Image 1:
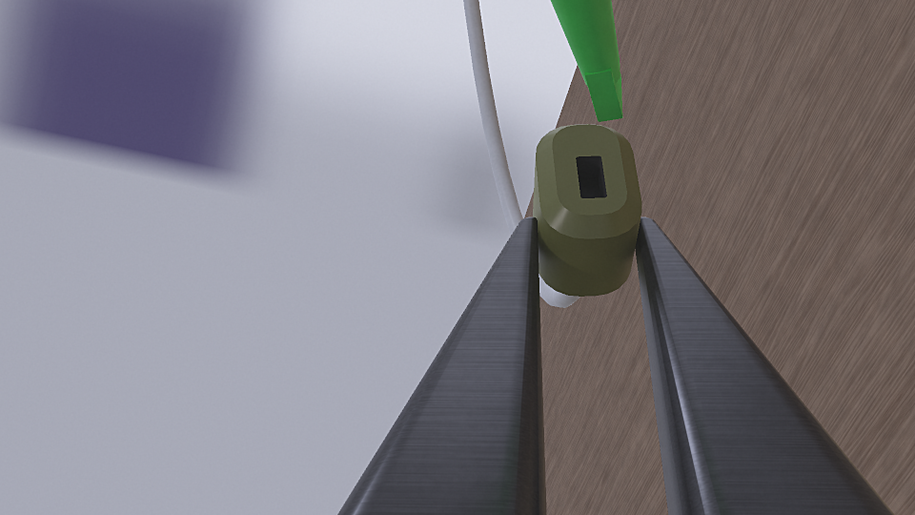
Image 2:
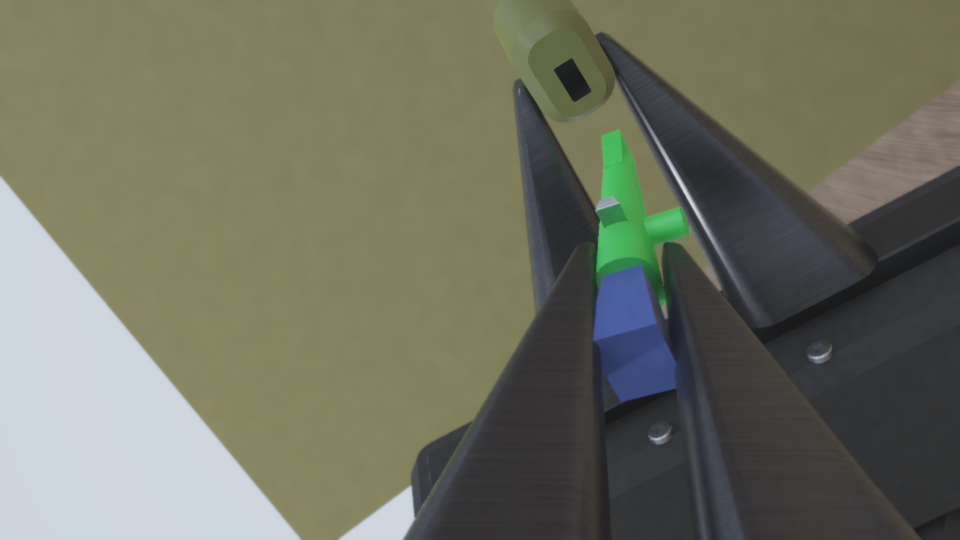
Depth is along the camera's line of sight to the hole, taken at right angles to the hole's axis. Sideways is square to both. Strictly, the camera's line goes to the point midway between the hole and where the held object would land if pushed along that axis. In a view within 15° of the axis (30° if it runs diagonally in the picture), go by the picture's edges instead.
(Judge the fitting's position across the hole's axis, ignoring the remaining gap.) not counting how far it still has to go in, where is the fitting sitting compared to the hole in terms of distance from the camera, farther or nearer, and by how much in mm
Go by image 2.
farther, 3.7 mm
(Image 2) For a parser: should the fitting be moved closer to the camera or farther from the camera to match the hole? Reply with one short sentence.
It should be moved closer to the camera.
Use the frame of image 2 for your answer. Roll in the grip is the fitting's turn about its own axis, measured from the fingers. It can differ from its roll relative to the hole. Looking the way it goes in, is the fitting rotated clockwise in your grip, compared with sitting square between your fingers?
No
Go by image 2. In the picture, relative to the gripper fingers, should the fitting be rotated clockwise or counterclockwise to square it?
It should be rotated clockwise.
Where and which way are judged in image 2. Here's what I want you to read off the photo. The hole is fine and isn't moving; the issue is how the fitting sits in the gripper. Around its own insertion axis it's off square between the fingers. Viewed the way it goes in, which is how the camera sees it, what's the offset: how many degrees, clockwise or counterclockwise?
22 degrees counterclockwise
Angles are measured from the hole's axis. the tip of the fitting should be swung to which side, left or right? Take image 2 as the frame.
left
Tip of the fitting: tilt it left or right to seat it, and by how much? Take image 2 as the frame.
Left by 16°
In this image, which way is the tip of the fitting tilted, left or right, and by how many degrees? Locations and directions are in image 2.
Right, 16 degrees
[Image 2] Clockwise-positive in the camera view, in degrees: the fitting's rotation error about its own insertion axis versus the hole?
5°
